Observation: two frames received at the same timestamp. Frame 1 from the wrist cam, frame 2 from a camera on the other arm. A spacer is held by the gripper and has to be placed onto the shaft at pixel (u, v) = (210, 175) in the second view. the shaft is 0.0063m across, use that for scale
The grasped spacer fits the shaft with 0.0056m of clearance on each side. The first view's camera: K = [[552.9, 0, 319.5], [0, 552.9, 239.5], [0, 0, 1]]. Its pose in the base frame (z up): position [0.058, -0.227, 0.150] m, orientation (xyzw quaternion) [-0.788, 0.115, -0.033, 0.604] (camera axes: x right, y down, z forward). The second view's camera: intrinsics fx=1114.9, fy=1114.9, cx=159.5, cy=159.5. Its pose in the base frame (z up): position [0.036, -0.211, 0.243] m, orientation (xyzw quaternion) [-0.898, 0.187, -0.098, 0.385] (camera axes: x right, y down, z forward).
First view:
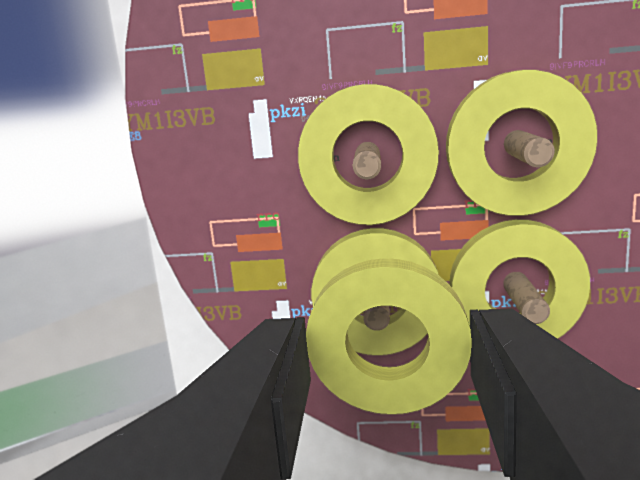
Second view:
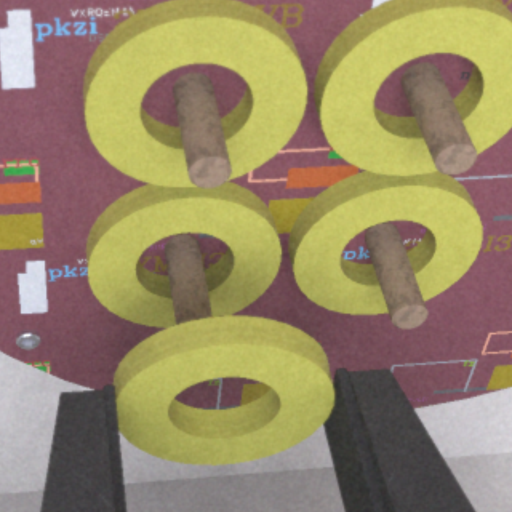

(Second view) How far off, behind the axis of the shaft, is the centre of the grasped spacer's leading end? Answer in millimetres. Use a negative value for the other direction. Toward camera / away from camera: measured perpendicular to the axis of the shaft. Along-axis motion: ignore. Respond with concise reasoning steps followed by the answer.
Leading end at [221, 379], shaft at [210, 175]
Gap along the axis ≈ 10.6 mm
Pushed straight on, it lands at [211, 326]
Its miss has a component of 147.8 px away from the viewer
Scale that way ≈ 4.24 px/mm
Offset = 147.8 / 4.24 = 34.9 mm
Answer: +34.9

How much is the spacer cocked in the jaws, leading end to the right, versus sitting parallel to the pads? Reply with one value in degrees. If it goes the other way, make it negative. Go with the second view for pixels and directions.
+3

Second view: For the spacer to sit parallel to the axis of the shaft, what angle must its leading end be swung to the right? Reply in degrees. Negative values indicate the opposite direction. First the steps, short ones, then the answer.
Leading end at [221, 379]
10 mm back along its center line: [227, 435]
If it were straight, that would be at [230, 433]
The difference has a component of 3.5 px to the left
At about 6.55 px/mm, that's 3.5 / 6.55 = 0.5 mm
Its back end leans asin(0.5 / 10) = 3° that way, so its leading end points to the right
Answer: -3
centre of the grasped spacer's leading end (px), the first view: [387, 331]
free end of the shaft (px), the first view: [366, 165]
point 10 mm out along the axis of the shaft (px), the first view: [366, 172]
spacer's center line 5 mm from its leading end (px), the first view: [387, 343]
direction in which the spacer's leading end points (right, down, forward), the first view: [0.13, -0.31, 0.94]
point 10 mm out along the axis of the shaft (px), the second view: [221, 226]
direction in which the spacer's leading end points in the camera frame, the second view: [-0.06, -0.71, 0.70]
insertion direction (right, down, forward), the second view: [-0.11, -0.68, 0.72]
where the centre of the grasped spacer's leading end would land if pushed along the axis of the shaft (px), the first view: [386, 312]

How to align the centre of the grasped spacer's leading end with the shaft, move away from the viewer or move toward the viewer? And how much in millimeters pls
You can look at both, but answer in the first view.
toward, 35.0 mm
